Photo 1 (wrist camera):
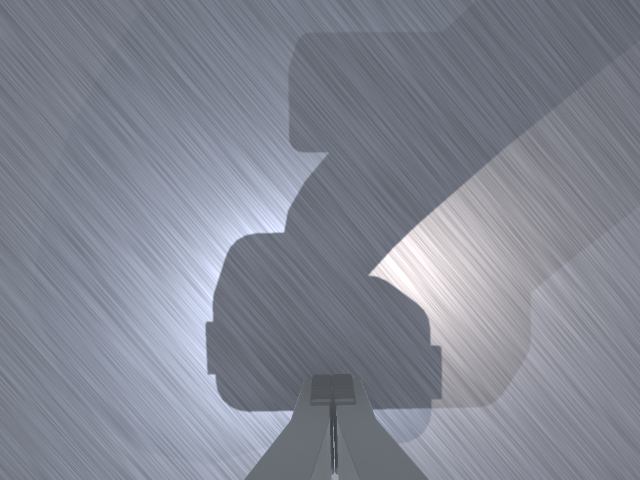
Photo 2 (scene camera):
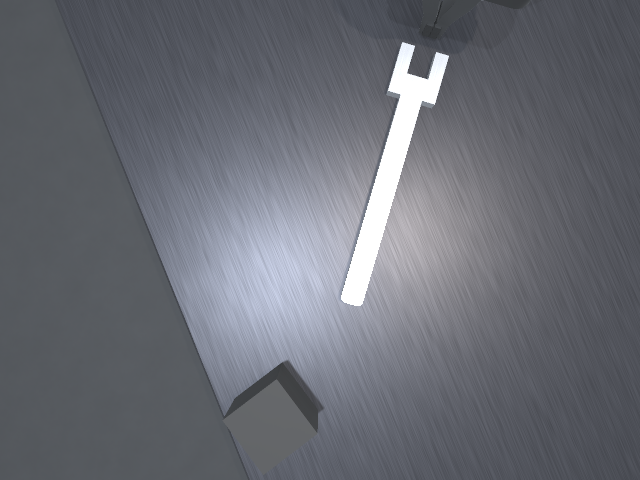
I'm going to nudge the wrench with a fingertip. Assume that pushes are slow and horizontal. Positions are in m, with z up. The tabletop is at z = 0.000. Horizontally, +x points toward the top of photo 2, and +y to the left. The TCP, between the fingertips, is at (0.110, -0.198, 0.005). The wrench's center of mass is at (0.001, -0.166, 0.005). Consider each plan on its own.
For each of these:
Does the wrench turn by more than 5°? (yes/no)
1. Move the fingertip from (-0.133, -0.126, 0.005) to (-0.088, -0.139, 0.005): no
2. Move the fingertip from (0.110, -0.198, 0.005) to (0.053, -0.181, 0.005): no
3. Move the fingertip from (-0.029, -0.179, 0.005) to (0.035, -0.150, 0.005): no
